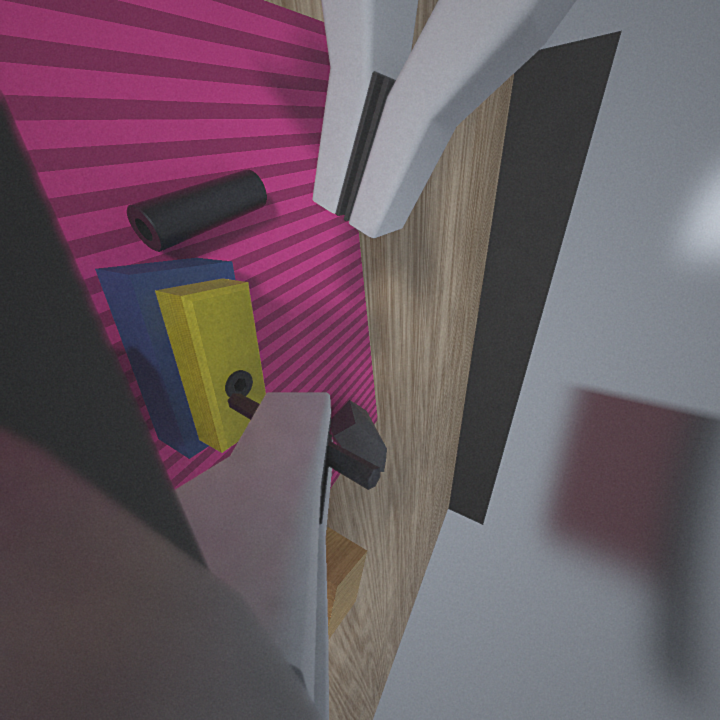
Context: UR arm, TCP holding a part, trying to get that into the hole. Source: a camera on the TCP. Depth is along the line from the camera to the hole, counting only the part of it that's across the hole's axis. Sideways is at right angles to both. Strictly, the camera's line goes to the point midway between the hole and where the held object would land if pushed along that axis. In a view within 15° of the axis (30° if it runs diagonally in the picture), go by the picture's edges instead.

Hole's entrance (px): (240, 385)
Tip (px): (234, 399)
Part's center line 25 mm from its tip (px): (291, 432)
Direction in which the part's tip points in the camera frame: [-0.80, -0.25, 0.55]
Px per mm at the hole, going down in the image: 3.1
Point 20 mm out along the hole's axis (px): (284, 402)
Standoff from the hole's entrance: 9.3 mm
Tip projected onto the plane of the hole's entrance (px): (214, 391)
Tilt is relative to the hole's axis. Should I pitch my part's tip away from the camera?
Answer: No.
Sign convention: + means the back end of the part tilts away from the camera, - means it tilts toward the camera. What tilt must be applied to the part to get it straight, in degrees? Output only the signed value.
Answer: +5
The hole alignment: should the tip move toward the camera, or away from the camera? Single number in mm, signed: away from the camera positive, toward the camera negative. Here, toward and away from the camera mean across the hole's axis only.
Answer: 8.3
